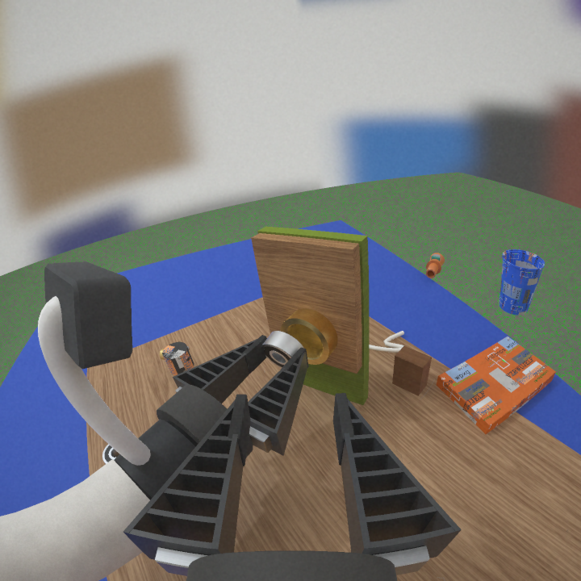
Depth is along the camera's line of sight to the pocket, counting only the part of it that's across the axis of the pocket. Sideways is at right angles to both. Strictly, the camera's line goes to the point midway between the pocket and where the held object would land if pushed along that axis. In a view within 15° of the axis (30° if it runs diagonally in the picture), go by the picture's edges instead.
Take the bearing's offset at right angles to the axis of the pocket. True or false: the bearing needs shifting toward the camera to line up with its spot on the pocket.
True
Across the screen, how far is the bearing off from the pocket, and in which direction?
8.3 mm to the left
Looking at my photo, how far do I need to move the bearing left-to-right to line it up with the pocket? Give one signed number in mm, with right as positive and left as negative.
+8.3 mm
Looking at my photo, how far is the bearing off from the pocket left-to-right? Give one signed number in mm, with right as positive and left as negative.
-8.3 mm
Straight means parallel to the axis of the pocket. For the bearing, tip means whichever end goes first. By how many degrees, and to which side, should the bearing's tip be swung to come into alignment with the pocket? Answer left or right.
9 degrees, right
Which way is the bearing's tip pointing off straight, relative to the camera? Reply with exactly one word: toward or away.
toward
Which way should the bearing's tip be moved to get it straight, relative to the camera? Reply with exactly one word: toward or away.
away
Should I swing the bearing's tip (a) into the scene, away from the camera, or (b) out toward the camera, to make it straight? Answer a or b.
a
